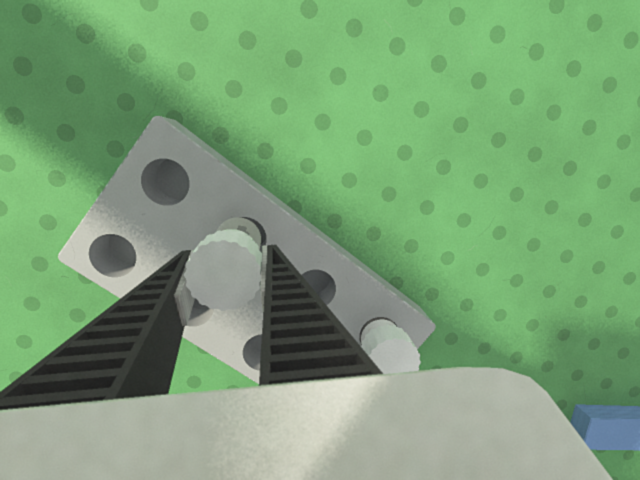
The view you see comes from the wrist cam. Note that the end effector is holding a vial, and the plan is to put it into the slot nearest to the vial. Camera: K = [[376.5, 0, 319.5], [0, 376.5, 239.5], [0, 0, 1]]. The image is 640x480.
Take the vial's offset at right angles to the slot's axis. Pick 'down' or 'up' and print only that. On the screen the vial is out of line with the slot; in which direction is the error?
up
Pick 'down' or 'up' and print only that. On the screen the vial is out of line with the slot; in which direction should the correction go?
down
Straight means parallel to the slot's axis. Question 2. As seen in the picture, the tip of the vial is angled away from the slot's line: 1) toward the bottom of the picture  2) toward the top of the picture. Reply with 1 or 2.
2
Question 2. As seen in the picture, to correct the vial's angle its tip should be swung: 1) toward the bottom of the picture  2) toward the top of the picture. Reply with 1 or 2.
1
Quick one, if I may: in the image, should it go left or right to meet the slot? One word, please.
right
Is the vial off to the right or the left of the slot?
It's off to the left.
